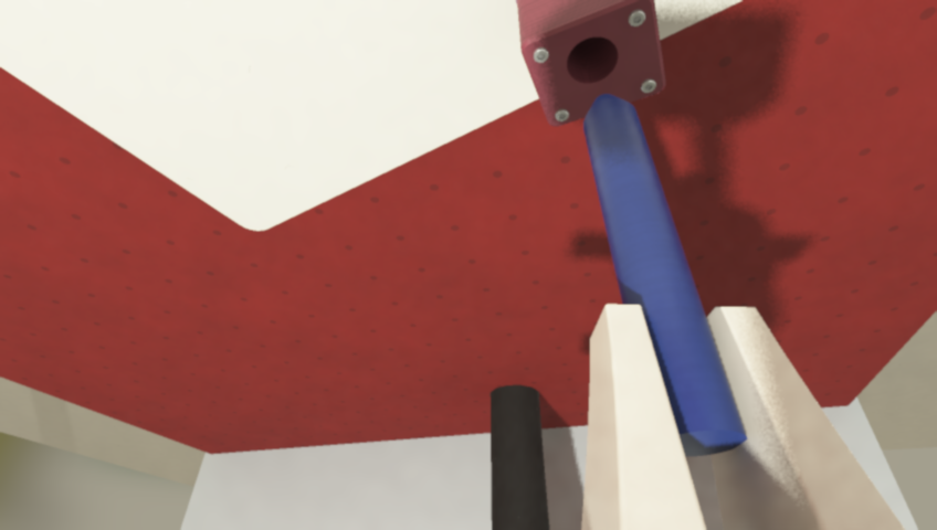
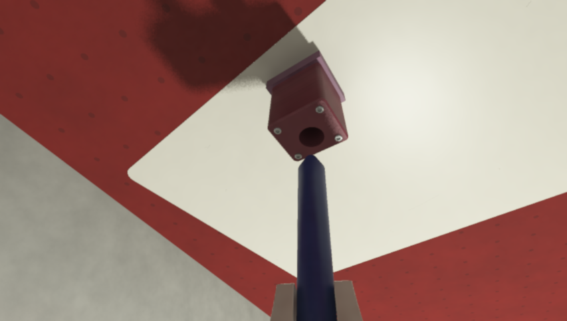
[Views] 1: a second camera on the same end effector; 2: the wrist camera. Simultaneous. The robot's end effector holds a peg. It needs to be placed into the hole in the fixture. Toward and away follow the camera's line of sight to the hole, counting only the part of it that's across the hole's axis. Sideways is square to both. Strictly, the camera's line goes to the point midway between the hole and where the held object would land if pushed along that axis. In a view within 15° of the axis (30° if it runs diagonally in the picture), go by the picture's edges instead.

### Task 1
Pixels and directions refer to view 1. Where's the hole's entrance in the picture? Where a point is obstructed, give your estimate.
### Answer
[592, 61]

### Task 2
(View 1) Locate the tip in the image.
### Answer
[604, 103]

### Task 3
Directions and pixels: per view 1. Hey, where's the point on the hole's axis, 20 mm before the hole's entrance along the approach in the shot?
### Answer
[601, 100]

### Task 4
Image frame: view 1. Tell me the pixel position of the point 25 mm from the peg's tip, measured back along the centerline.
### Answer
[620, 161]

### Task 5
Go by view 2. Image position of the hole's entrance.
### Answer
[311, 137]

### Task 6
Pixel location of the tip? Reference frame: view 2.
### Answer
[311, 158]

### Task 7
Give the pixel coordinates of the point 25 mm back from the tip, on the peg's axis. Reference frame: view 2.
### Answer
[312, 193]

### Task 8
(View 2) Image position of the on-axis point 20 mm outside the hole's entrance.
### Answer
[313, 159]

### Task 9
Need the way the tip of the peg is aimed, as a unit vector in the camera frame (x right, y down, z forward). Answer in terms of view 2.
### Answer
[0.04, -0.69, 0.72]

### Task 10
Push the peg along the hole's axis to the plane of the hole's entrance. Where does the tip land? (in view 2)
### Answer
[309, 136]

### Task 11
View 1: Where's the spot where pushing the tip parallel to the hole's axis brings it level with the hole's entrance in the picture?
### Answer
[595, 63]

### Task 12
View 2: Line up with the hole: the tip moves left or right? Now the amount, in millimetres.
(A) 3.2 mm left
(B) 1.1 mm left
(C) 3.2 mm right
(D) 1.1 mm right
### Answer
D

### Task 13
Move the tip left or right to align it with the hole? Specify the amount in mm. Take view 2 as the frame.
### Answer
1.1 mm right

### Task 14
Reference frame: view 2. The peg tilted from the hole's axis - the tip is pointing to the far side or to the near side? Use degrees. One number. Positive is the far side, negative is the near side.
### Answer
-1
